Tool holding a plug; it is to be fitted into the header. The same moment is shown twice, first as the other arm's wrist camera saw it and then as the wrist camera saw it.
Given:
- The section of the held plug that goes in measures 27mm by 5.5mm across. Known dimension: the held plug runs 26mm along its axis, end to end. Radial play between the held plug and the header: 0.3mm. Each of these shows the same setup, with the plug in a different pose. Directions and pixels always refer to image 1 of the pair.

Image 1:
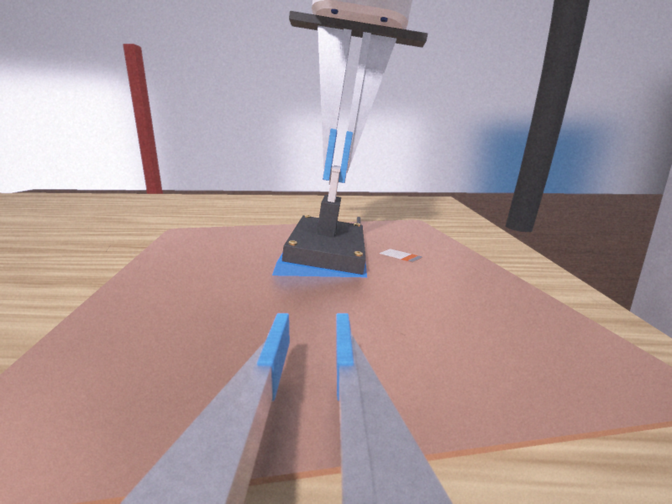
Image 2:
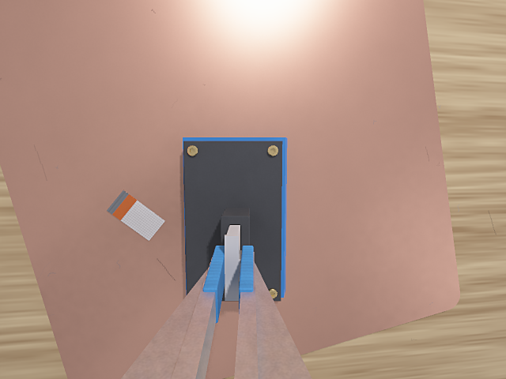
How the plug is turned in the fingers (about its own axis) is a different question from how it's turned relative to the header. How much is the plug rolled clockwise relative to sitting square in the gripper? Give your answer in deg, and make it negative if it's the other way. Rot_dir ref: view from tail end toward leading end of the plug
0.0

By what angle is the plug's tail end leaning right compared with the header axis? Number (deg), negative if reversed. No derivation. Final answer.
0.0

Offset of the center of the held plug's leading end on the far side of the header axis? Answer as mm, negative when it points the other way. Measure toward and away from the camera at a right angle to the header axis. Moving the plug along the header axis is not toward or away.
0.0

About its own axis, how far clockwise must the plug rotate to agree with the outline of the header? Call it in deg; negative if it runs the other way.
0.0
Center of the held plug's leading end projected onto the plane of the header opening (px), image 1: (331, 199)

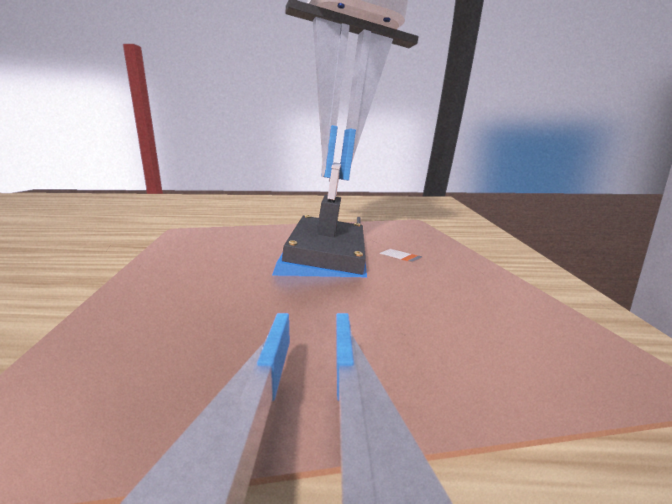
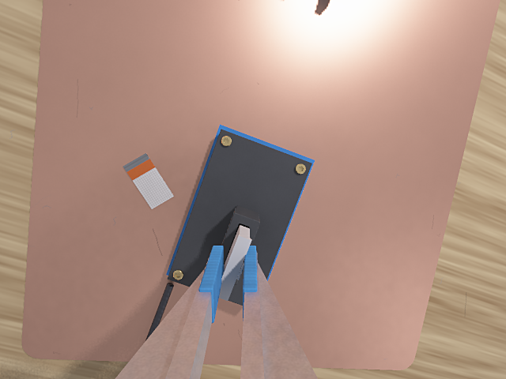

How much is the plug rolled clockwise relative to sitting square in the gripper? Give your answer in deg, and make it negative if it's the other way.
21.3

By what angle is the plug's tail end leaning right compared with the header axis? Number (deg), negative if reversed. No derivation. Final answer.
-0.4

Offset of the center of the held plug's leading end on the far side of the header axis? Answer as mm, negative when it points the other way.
0.1

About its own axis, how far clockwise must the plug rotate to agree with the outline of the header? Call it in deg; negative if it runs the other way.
-0.8
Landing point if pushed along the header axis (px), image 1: (331, 199)

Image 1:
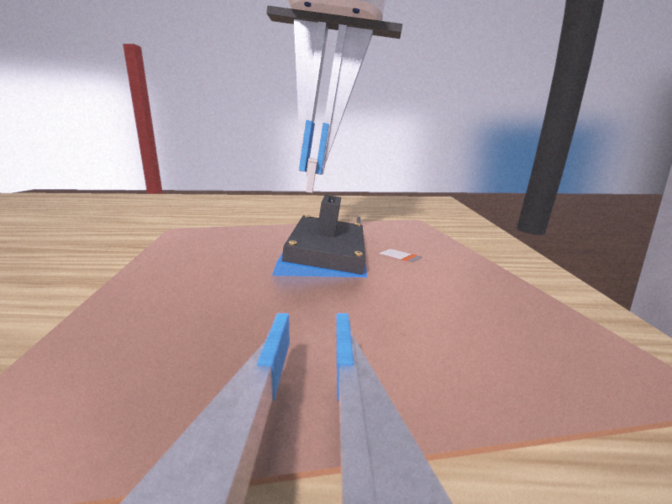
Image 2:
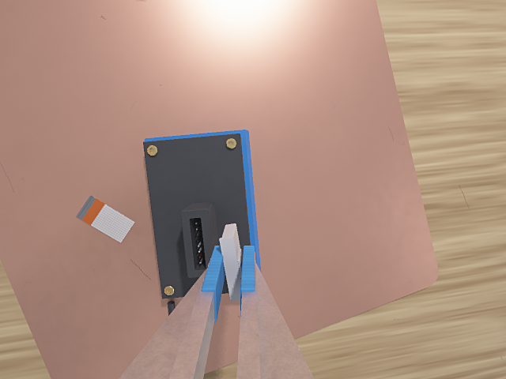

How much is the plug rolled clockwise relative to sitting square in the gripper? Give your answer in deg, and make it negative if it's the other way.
-9.1

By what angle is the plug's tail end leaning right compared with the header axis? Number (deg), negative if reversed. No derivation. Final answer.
0.2

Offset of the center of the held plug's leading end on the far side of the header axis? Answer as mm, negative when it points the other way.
4.7

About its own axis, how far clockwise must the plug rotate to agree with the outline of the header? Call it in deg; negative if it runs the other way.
4.1
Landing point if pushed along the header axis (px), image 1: (309, 194)

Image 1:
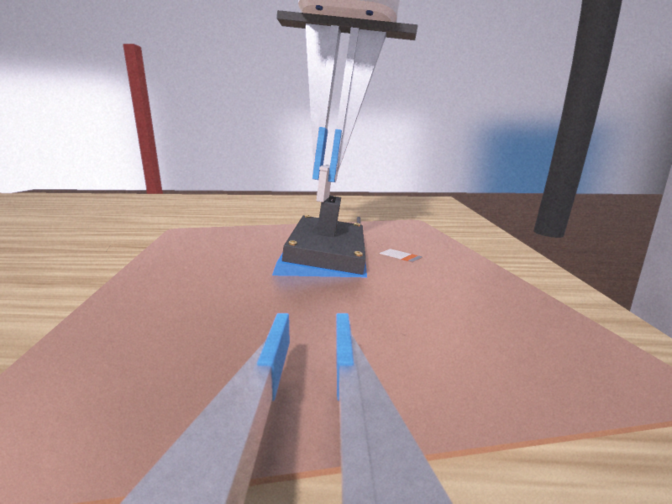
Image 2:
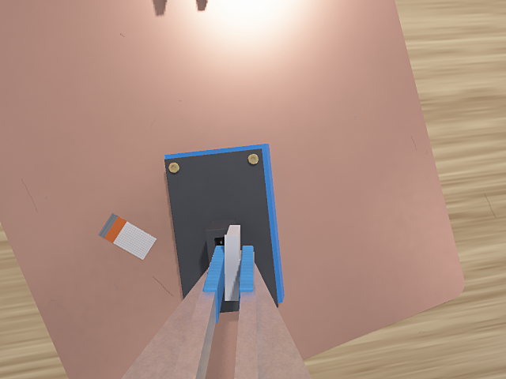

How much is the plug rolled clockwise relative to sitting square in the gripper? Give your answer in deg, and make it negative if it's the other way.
0.0

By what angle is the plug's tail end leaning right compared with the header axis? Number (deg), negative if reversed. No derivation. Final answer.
-1.2

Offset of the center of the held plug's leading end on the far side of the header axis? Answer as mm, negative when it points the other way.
-5.7

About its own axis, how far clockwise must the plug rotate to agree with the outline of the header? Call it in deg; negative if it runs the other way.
-6.2
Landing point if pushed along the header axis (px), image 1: (322, 199)

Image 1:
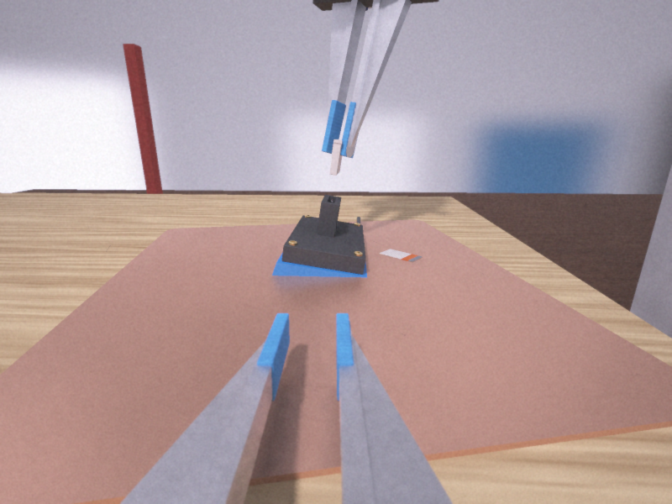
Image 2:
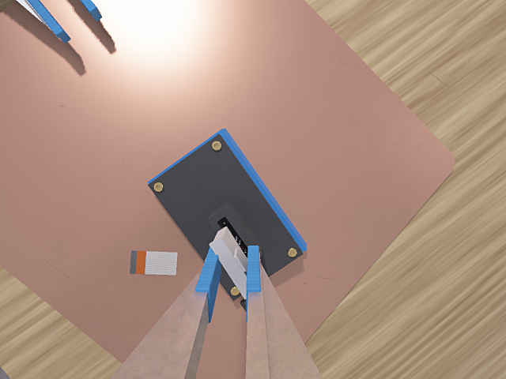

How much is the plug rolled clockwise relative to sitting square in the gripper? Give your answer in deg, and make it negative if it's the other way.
-31.8

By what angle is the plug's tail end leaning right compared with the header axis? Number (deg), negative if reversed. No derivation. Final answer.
-0.1

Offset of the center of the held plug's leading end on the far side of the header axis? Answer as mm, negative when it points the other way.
2.0

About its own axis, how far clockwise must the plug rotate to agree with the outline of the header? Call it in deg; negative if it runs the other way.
-3.2
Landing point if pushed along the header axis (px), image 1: (330, 198)
